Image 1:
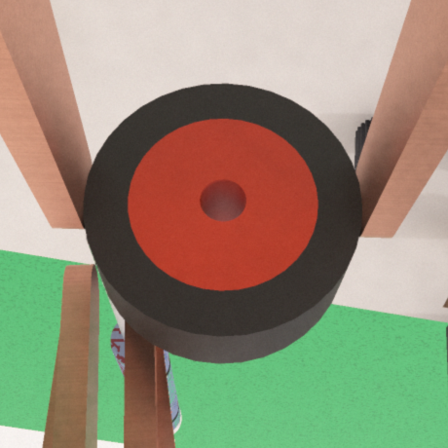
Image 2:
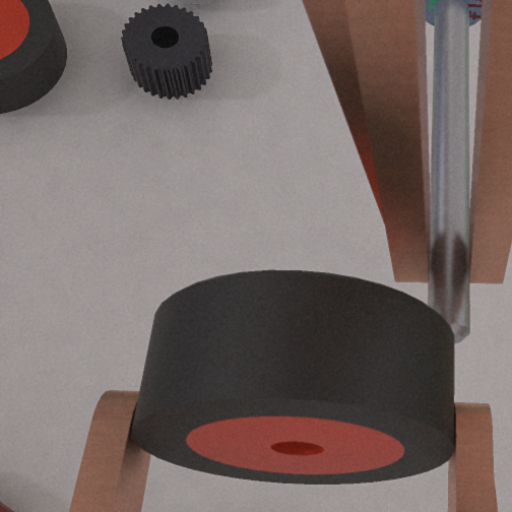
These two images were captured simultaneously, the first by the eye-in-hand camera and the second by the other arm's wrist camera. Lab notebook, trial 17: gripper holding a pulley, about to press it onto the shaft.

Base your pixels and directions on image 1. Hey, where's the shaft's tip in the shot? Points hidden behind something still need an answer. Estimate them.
(104,233)
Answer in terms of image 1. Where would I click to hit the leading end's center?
(221,242)
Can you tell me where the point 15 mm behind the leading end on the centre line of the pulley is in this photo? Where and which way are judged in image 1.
(223,203)
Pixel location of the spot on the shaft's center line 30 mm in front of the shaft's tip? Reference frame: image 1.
(76,145)
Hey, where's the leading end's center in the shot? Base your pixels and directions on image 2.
(308,334)
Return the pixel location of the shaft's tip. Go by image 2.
(448,338)
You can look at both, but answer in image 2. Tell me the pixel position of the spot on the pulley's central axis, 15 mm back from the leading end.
(298,439)
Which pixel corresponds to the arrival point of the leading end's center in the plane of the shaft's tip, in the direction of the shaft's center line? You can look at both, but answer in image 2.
(309,329)
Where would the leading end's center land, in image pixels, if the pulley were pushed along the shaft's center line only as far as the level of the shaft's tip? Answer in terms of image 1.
(221,243)
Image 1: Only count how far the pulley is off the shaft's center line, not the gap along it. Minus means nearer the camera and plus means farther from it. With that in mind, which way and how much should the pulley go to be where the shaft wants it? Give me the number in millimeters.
+5.2 mm
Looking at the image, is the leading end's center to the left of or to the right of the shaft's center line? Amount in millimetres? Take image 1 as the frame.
right, 19.3 mm
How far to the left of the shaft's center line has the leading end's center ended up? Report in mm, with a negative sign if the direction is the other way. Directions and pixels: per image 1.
-19.3
